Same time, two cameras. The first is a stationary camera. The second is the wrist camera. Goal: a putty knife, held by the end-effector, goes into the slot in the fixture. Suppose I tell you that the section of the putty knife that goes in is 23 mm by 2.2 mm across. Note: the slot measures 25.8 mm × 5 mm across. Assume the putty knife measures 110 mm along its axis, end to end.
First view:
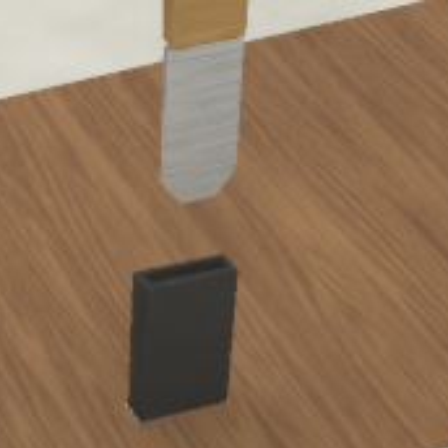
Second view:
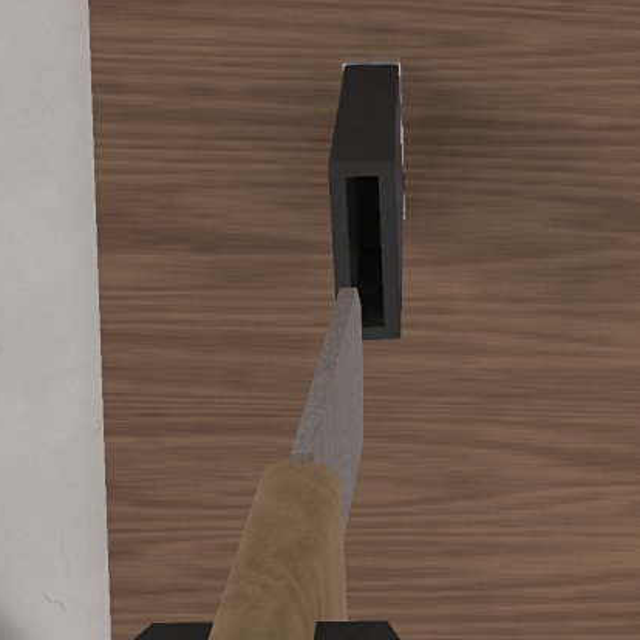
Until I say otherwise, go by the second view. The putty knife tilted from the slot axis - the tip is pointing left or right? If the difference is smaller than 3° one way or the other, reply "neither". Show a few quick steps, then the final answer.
Tip at (358, 340)
50 mm back along its center line: (307, 549)
If it were straight, that would be at (338, 569)
The difference has a component of 32.9 px left
At about 9.58 px/mm, that's 32.9 / 9.58 = 3.4 mm
Its rear end leans asin(3.4 / 50) = 4° that way, so its tip points right
=> Right
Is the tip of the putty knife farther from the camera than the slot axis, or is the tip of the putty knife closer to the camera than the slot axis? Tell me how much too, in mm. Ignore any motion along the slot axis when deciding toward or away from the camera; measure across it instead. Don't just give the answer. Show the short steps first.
The second view: tip at (358, 340), slot at (365, 253)
The first view: tip at (197, 198), slot at (185, 270)
Let g be the gap along the axis, d the offset away from the second view's camera, and s the offset to the right in the second view
s ≈ 0.0 mm
In the second view it looks 12.2 mm out along the axis: 0.43 g + 0.9 d = 12.2
In the first view it looks 20.6 mm out along the axis: 0.85 g + 0.19 d + 0.5 s = 20.6
Solving: g = 23.7 mm, d = 2.2 mm
=> Farther, 2.2 mm
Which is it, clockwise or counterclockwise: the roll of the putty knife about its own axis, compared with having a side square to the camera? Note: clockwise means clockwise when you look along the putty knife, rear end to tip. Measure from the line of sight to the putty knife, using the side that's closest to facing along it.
Counterclockwise
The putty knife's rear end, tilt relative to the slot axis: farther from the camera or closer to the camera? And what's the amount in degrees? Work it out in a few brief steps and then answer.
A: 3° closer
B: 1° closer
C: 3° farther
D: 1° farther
Tip at (358, 340)
50 mm back along its center line: (307, 549)
If it were straight, that would be at (338, 569)
The difference has a component of 18.2 px closer to the camera
At about 7.83 px/mm, that's 18.2 / 7.83 = 2.3 mm
Its rear end leans asin(2.3 / 50) = 3° that way, so its tip points farther from the camera
=> A
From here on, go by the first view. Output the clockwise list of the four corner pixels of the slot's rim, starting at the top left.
(143, 274), (220, 258), (228, 266), (150, 283)
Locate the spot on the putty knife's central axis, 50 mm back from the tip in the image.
(204, 40)
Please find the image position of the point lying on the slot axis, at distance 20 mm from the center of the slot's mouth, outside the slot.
(189, 211)
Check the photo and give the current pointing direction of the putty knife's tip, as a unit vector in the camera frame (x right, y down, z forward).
[-0.07, 0.66, 0.75]
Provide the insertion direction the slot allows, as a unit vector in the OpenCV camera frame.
[-0.09, 0.72, 0.69]
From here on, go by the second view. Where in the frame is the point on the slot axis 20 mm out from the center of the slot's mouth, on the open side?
(360, 313)
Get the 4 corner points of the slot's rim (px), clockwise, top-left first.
(345, 176), (378, 175), (384, 326), (352, 327)
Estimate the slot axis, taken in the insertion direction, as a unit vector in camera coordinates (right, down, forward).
[-0.08, -0.37, 0.92]
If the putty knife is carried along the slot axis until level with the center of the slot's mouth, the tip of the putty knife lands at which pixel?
(364, 266)
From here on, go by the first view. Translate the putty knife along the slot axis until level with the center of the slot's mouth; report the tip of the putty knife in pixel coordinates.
(192, 269)
